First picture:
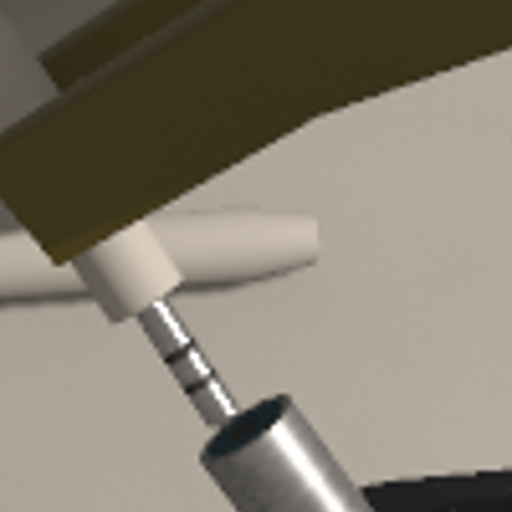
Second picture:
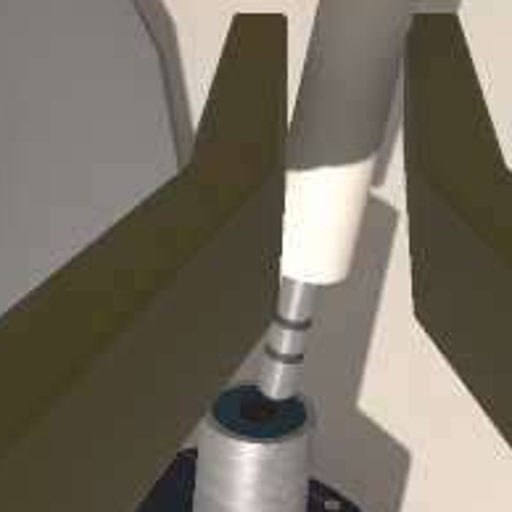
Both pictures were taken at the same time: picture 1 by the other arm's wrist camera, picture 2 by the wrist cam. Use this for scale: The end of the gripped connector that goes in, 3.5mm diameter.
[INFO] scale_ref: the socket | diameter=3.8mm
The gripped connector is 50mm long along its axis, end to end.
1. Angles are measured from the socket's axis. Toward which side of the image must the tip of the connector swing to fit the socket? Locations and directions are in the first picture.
Right
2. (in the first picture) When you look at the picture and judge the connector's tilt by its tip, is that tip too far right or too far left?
The tip is too far left.
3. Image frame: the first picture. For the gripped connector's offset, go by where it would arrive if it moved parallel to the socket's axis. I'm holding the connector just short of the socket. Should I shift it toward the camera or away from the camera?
I should shift it toward the camera.
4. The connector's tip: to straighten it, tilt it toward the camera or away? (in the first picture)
Away, by 6°.
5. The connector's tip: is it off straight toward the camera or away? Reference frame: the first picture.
Toward, by 6°.
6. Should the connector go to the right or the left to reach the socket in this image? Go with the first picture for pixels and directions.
The right
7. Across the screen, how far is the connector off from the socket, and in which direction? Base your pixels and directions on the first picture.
1 mm to the left
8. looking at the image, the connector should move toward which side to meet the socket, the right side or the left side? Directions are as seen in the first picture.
the right side
